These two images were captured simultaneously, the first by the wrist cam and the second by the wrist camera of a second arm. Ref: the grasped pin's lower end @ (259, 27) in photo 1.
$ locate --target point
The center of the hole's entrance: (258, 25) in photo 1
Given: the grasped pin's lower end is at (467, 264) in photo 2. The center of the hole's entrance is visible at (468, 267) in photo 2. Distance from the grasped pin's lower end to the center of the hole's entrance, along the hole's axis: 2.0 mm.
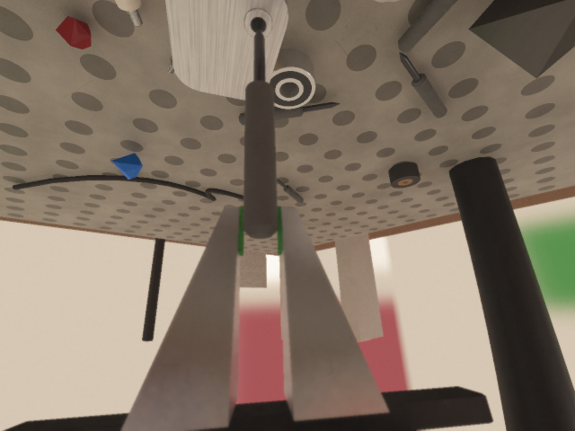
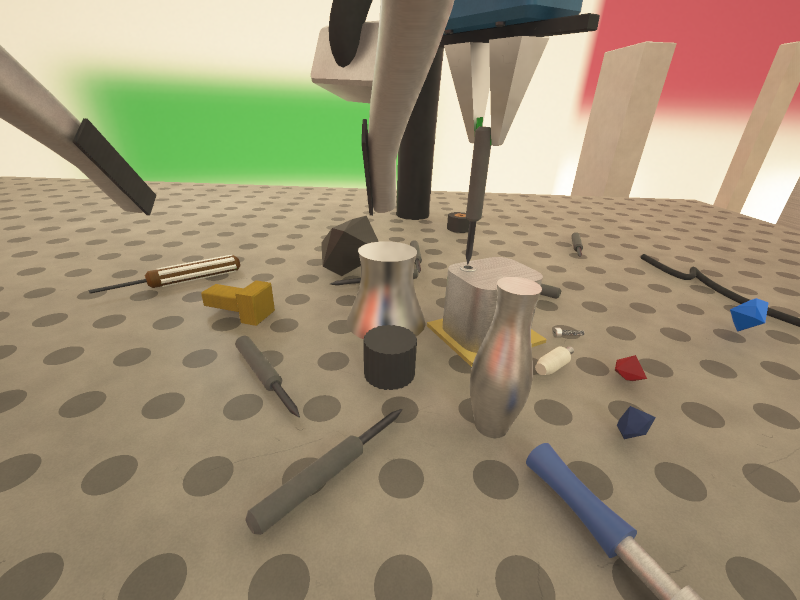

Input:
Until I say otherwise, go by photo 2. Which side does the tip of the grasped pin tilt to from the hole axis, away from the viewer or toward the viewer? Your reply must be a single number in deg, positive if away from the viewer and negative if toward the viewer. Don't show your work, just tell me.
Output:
0
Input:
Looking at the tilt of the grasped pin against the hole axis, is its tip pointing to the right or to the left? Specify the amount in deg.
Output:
0 deg
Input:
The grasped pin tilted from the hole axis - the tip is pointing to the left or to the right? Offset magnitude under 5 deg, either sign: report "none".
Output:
none
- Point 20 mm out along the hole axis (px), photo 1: (258, 61)
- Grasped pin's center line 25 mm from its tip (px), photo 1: (259, 73)
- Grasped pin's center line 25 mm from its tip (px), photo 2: (471, 230)
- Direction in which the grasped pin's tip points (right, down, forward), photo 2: [-0.03, 0.89, 0.46]
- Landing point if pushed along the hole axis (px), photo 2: (467, 267)
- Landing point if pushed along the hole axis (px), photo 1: (259, 24)
